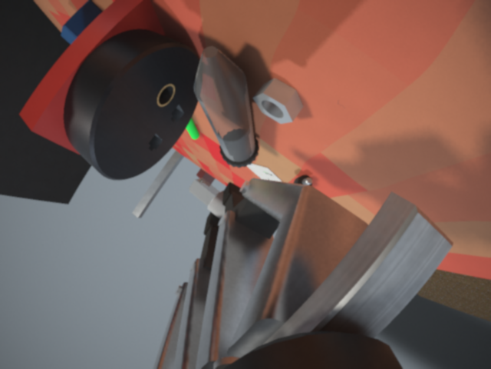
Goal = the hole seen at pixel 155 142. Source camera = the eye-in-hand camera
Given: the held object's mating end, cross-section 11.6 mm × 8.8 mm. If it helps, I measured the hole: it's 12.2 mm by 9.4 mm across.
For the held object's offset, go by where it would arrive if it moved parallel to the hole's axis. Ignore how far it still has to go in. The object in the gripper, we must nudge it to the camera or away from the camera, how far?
To the camera, 5.6 mm.
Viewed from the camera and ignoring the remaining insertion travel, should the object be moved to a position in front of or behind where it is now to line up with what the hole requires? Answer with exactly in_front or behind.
in_front
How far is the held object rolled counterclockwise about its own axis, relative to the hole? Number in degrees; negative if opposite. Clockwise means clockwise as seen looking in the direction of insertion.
+19.1
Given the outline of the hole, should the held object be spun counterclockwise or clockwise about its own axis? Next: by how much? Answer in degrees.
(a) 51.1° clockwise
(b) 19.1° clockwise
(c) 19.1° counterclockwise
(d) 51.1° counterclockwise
b
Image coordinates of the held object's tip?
(195, 183)
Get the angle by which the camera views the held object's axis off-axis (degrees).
74.9°
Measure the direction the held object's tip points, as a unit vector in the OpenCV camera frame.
[-0.79, -0.60, 0.10]
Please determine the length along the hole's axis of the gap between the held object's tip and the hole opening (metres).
0.0339 m
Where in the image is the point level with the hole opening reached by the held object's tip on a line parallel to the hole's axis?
(153, 152)
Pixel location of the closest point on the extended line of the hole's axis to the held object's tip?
(198, 173)
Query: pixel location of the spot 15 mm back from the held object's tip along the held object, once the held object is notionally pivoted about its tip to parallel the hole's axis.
(216, 197)
